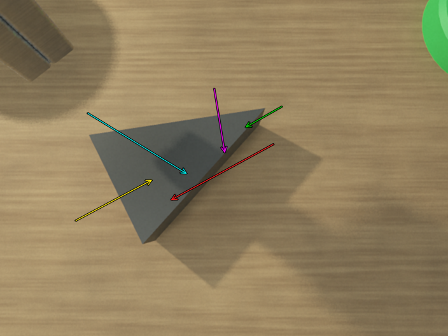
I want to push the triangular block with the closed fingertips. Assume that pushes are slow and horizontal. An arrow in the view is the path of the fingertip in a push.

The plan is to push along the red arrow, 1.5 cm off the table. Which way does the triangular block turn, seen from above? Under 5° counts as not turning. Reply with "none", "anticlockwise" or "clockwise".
clockwise
